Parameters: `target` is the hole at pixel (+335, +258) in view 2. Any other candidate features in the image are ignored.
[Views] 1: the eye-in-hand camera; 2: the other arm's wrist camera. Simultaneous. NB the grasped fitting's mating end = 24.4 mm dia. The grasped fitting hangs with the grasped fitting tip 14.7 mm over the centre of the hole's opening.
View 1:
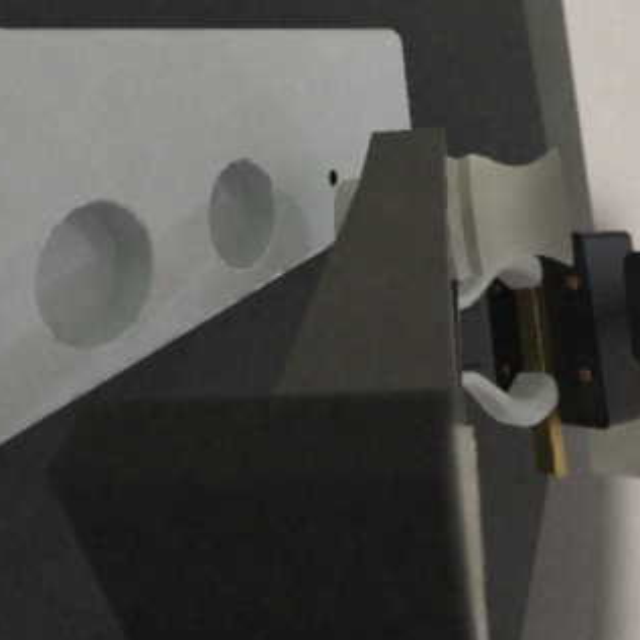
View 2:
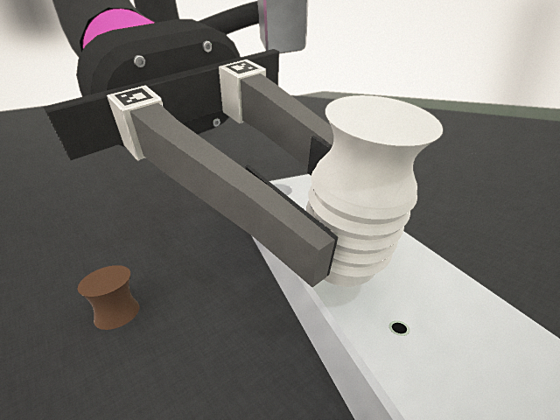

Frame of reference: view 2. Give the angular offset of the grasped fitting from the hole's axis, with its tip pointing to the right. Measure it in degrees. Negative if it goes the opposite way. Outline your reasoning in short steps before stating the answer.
Tip at (341, 259)
50 mm back along its center line: (379, 126)
If it were straight, that would be at (347, 112)
The difference has a component of 31.0 px to the right
At about 3.91 px/mm, that's 31.0 / 3.91 = 7.9 mm
Its back end leans asin(7.9 / 50) = 9° that way, so its tip points to the left
Answer: -9
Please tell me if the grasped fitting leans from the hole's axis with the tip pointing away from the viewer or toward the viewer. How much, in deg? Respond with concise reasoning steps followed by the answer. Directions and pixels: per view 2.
If it were straight, the grasped fitting would be seen about 55° from end-on
It's seen about 43° from end-on
Its back end leans 55 - 43 = 12° toward the viewer, so its tip points away from the viewer
Answer: 12 deg away
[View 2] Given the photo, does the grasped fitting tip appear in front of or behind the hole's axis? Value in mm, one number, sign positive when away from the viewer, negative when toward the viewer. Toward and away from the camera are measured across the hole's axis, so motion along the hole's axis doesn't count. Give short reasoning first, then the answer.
View 2: tip at (341, 259), hole at (335, 258)
View 1: tip at (346, 229), hole at (245, 214)
Let g be the gap along the axis, d the offset away from view 2's camera, and s the offset to the right in view 2
s ≈ 2.1 mm
In view 2 it looks -0.1 mm out along the axis: 0.82 g + 0.57 d - 0.01 s = -0.1
In view 1 it looks 24.3 mm out along the axis: 0.8 g - 0.57 d + 0.17 s = 24.3
Solving: g = 14.7 mm, d = -21.3 mm
Answer: -21.3
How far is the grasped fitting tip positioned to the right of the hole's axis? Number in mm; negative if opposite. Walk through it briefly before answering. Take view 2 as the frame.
Tip at (341, 259), hole at (335, 258)
Gap along the axis ≈ 14.7 mm
Pushed straight in, it lands at (339, 292)
Its miss has a component of 5.3 px to the right
Scale that way ≈ 2.56 px/mm
Offset = 5.3 / 2.56 = 2.1 mm
Answer: +2.1
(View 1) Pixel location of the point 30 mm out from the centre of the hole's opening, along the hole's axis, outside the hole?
(363, 212)
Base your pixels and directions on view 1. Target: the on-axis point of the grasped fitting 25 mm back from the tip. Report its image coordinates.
(447, 218)
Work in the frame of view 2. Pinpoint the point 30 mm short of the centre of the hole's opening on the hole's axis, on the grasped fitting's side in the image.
(337, 194)
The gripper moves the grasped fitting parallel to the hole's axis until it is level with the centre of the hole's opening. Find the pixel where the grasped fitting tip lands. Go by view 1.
(295, 229)
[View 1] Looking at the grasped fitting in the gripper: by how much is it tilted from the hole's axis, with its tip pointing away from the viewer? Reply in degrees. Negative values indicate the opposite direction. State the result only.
-14
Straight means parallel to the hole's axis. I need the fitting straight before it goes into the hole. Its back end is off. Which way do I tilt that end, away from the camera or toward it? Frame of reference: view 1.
Toward the camera.
